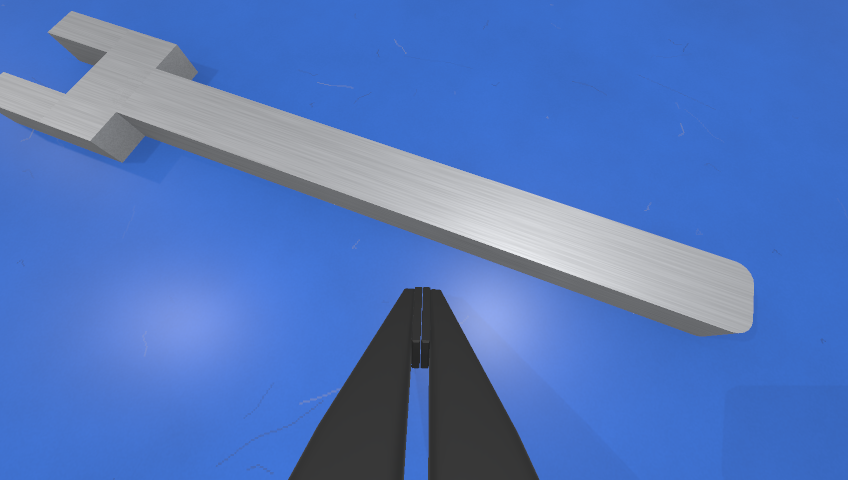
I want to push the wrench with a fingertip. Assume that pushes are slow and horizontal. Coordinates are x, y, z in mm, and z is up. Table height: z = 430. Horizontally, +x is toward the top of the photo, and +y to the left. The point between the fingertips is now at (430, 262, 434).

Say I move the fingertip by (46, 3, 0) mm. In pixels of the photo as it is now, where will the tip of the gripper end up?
(415, 179)

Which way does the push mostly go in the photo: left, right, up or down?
up

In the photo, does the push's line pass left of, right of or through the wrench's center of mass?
Right of it

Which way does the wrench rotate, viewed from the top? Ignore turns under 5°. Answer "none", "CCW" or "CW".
CCW
